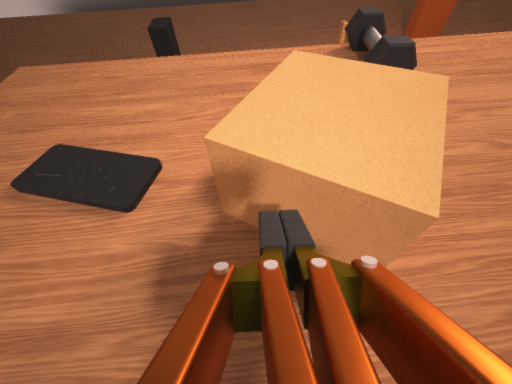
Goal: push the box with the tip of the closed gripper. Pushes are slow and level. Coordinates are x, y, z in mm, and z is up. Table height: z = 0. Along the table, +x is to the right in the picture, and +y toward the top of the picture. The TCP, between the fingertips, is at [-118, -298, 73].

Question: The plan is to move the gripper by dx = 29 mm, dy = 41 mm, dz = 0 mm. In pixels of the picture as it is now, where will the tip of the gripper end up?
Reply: [320, 171]

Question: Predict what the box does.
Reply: It slides along with almost no turn.

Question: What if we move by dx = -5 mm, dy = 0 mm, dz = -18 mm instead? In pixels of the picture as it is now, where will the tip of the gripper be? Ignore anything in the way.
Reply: [269, 244]

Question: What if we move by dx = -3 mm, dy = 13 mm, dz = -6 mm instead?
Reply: [272, 214]

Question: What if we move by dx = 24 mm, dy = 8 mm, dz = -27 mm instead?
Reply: [313, 238]

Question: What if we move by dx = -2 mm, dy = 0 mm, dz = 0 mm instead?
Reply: [274, 228]

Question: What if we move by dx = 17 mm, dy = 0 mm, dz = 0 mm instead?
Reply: [310, 228]

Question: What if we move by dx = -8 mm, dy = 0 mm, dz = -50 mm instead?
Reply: [264, 264]

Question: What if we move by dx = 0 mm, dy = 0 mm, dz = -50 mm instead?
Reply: [275, 264]

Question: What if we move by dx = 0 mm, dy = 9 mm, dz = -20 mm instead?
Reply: [276, 232]
